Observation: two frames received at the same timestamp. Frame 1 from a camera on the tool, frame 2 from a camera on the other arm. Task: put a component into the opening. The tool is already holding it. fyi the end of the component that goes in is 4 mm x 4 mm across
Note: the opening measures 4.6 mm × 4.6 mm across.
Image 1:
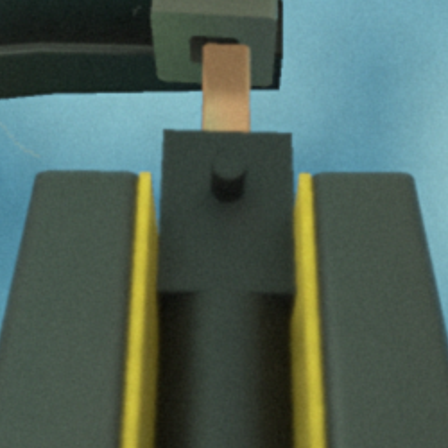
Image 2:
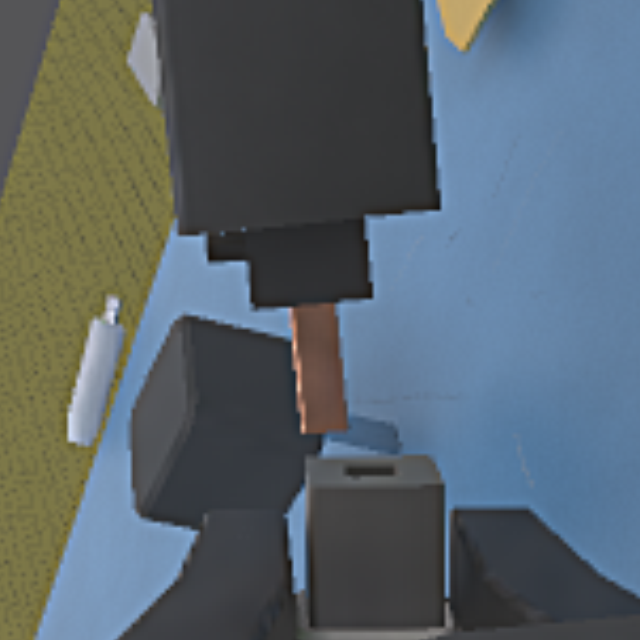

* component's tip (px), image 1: [225, 58]
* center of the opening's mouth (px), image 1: [214, 51]
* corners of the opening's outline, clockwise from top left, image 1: [189, 35], [239, 38], [238, 66], [190, 63]
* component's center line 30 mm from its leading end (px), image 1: [224, 387]
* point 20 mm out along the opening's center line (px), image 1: [197, 249]
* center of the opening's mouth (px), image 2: [372, 470]
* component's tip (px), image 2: [325, 429]
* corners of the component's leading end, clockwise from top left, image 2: [302, 428], [348, 423], [349, 430], [302, 435]
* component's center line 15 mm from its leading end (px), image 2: [308, 255]
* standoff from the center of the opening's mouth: 3 mm
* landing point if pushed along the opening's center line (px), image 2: [326, 467]
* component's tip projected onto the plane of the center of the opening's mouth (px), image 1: [228, 27]

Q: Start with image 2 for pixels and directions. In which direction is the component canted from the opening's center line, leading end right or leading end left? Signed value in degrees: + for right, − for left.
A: +5

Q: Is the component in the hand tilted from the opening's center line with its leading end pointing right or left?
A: right

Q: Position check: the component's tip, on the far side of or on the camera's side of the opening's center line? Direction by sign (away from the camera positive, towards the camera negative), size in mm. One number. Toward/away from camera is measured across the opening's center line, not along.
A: +1

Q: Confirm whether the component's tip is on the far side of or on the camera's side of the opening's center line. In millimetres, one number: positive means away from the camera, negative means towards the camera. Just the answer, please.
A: +1

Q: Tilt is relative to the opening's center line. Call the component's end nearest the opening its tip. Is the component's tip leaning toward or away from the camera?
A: It's leaning toward the camera.

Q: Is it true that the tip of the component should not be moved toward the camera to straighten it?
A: Yes

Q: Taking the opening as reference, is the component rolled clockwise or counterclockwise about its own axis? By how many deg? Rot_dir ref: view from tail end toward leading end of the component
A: clockwise, 2°

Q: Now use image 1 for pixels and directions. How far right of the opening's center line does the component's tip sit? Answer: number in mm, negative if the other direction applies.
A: +1

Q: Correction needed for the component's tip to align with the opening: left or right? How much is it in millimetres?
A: left, 1 mm

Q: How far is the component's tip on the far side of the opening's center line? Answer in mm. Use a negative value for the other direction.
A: -4

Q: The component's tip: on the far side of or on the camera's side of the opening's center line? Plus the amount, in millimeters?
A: camera's side, 4 mm
